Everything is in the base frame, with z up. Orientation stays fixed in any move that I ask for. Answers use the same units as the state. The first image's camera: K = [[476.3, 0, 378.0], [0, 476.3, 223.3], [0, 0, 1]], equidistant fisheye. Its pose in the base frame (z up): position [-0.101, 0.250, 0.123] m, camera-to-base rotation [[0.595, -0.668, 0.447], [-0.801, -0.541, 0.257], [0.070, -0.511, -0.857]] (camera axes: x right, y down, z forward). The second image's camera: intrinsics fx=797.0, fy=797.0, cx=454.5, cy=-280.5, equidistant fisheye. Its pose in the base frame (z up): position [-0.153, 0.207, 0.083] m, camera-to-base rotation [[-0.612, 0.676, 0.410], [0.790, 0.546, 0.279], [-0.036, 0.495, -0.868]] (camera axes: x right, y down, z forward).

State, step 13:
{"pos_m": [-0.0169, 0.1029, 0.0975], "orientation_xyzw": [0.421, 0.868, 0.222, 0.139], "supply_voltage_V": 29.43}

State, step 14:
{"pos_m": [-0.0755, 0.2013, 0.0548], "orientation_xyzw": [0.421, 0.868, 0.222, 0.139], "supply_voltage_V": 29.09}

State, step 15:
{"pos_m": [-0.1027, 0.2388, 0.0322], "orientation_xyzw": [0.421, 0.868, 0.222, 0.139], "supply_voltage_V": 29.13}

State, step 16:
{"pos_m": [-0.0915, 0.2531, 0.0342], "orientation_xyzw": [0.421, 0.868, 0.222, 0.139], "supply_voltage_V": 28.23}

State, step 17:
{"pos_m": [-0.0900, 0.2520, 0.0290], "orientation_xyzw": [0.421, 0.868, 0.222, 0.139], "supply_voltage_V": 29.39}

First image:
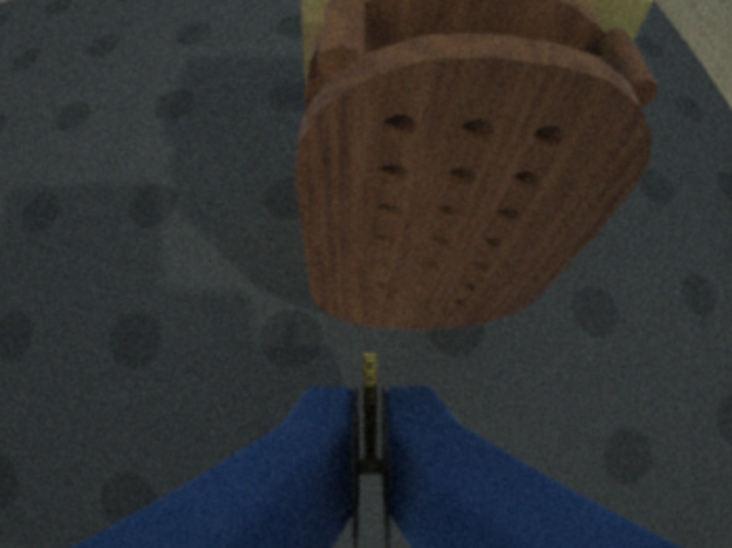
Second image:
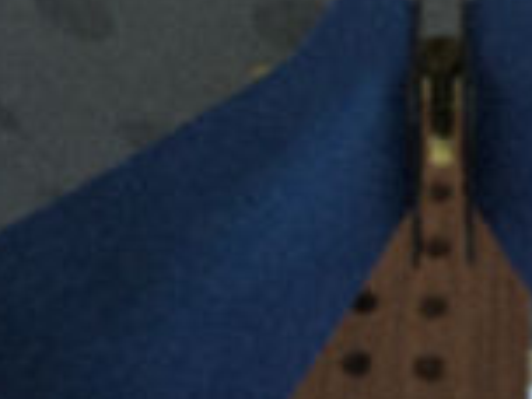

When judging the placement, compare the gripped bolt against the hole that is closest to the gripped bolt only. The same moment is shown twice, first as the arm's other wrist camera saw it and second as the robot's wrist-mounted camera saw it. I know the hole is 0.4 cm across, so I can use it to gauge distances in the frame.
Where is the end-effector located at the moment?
[-0.0900, 0.2520, 0.0290]
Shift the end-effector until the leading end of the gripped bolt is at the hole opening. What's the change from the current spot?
[0.0092, 0.0064, -0.0005]
